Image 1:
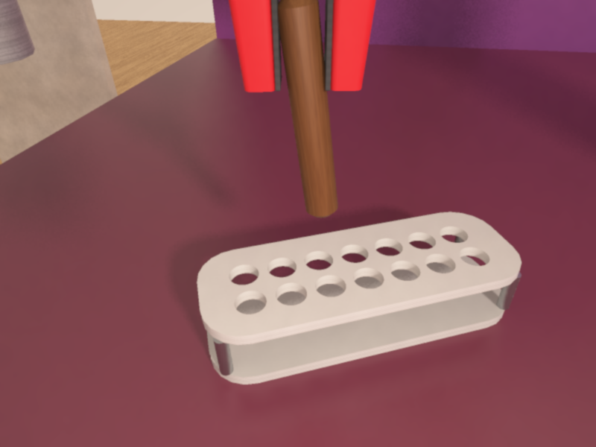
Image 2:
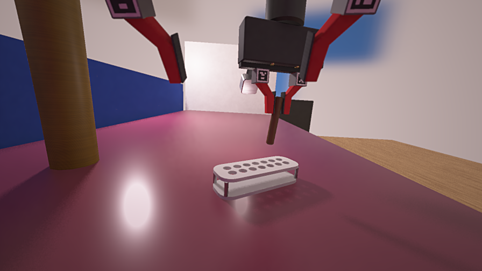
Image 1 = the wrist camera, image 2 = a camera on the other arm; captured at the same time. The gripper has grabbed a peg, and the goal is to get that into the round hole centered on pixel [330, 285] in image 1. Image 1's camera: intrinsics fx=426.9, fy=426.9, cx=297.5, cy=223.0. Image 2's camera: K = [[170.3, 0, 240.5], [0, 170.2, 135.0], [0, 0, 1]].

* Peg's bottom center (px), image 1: (322, 211)
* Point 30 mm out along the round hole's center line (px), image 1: (332, 219)
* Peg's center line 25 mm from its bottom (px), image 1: (314, 145)
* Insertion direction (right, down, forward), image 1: [0.02, 0.81, 0.59]
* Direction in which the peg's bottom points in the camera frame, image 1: [0.13, 0.80, 0.58]
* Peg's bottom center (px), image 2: (269, 144)
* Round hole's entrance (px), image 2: (263, 162)
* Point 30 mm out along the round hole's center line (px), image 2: (265, 142)
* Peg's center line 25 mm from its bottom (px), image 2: (273, 126)
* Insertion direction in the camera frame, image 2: [-0.06, 0.98, 0.21]
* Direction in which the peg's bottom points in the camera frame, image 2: [-0.16, 0.97, 0.17]
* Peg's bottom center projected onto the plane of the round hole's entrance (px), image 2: (267, 163)
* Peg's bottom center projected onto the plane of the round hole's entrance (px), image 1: (321, 273)
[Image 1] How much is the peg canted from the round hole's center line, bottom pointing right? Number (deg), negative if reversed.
6
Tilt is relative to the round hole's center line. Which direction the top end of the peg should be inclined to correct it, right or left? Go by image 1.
It should be inclined to the right.
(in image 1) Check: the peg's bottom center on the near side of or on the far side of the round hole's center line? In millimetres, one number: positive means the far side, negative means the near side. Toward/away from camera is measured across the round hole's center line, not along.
6
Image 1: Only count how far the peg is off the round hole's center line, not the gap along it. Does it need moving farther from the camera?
No.
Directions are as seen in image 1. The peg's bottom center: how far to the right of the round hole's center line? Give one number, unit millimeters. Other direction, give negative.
-4
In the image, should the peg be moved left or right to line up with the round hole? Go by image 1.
Right
